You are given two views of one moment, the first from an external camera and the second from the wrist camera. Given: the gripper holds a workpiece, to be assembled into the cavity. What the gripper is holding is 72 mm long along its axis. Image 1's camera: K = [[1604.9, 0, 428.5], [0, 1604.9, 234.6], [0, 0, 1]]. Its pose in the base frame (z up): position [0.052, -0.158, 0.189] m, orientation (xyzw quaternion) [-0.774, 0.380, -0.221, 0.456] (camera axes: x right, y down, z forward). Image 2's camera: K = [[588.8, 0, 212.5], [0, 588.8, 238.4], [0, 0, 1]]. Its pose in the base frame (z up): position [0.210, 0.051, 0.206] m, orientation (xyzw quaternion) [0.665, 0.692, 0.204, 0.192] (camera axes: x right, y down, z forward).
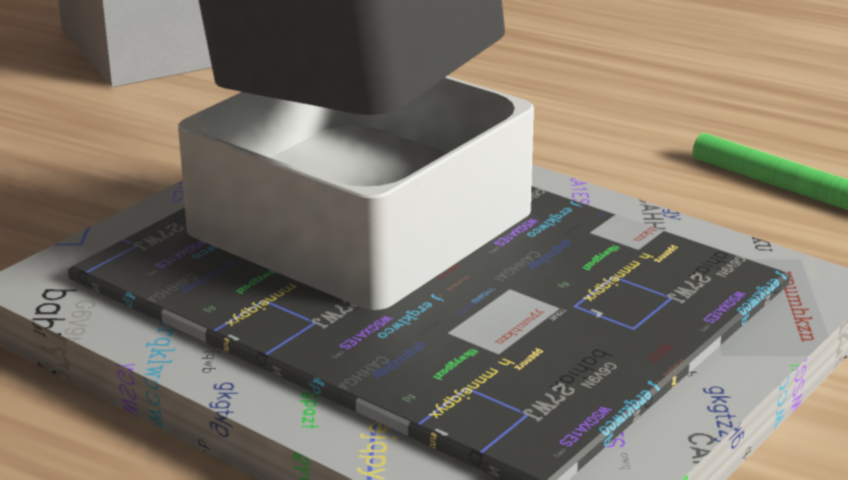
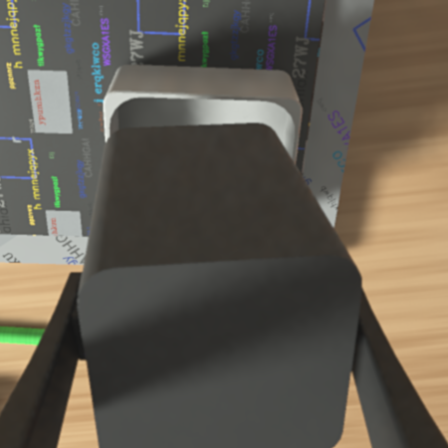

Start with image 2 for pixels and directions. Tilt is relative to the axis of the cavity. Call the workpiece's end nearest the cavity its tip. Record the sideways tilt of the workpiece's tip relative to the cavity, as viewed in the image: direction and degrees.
Left, 5.2°

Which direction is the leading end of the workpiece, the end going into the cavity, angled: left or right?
left

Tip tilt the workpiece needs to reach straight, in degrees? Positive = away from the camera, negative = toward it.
-4.1°

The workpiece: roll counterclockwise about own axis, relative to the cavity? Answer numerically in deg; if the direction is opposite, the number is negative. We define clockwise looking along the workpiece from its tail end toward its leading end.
2.8

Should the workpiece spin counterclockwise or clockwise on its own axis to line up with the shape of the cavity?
clockwise
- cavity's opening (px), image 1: x=357, y=114
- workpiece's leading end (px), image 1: x=360, y=55
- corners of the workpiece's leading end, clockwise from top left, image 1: x=201, y=84, x=340, y=1, x=517, y=27, x=384, y=119
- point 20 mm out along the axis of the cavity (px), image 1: x=355, y=28
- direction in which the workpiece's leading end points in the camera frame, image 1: [0.12, 0.87, 0.48]
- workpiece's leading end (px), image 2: x=194, y=205
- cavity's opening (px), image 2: x=200, y=184
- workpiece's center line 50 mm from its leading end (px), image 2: x=211, y=304
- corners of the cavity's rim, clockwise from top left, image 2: x=107, y=95, x=298, y=102, x=279, y=259, x=116, y=254
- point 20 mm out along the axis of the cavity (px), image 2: x=199, y=217
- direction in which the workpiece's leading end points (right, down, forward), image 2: [-0.10, -0.48, 0.87]
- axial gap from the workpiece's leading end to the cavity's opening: 14.3 mm
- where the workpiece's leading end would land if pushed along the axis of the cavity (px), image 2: x=195, y=183
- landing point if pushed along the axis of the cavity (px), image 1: x=362, y=116

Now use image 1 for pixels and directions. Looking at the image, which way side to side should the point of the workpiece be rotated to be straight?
Left

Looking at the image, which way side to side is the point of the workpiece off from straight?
Right
